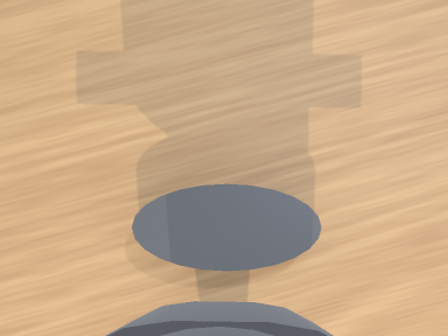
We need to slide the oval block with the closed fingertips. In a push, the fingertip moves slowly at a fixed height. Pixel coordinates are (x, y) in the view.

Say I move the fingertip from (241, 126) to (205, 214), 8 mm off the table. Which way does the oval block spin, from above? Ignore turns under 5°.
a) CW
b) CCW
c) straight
b
